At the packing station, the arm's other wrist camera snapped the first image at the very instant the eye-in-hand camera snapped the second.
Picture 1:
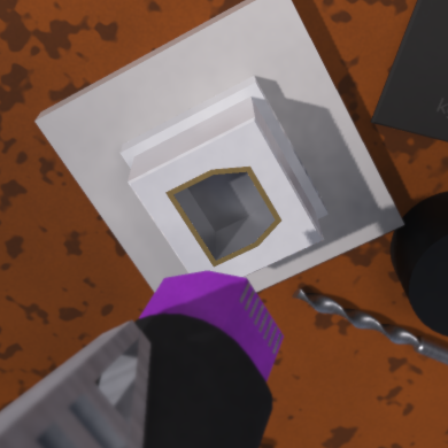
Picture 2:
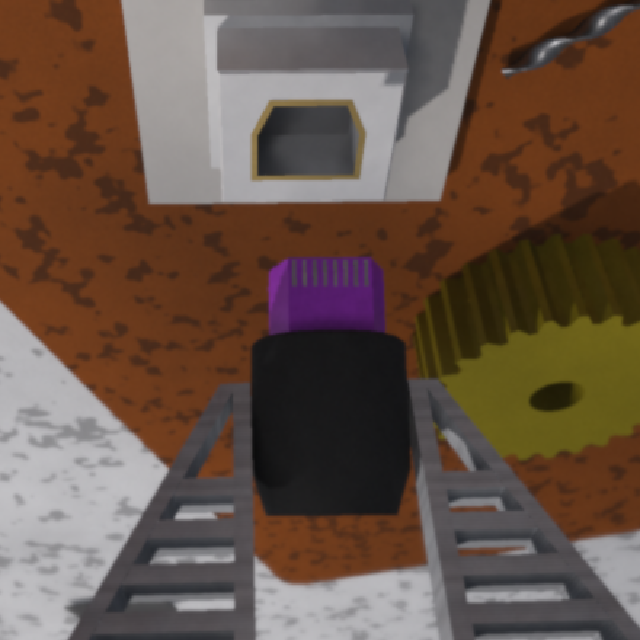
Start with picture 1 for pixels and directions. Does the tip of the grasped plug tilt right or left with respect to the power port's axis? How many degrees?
right, 23°

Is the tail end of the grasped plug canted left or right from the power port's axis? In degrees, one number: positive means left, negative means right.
23

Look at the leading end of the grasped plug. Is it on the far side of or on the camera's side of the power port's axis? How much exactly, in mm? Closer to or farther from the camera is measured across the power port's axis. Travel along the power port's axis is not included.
far side, 1.4 mm

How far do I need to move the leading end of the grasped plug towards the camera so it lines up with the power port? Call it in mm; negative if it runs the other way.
1.4

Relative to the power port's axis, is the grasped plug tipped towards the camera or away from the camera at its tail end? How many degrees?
away, 11°

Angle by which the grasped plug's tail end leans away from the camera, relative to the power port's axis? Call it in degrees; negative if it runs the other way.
11

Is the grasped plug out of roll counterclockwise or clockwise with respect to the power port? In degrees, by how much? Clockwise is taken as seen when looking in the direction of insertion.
counterclockwise, 1°

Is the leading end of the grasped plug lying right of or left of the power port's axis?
left

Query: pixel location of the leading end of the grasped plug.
(227, 311)

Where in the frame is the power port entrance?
(227, 212)

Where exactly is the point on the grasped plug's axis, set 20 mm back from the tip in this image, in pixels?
(168, 433)

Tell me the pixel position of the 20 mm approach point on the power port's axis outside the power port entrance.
(231, 277)

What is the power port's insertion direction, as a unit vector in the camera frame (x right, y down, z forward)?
[0.00, -0.37, 0.93]

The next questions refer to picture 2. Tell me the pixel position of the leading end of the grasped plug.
(325, 271)

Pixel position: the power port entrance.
(308, 141)

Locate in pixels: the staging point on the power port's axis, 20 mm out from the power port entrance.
(316, 232)

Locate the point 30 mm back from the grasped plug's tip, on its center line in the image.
(330, 489)

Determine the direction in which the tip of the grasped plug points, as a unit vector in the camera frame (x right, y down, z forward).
[-0.01, -0.98, 0.20]

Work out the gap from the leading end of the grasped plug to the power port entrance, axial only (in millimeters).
26.3 mm

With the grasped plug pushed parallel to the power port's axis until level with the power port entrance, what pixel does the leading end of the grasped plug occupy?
(313, 148)

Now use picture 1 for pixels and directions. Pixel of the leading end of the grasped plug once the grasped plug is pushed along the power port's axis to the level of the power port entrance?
(223, 219)

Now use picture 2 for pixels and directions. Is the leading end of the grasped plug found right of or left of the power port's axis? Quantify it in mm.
right, 0.7 mm

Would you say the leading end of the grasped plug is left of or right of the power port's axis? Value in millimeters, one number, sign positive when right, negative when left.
0.7
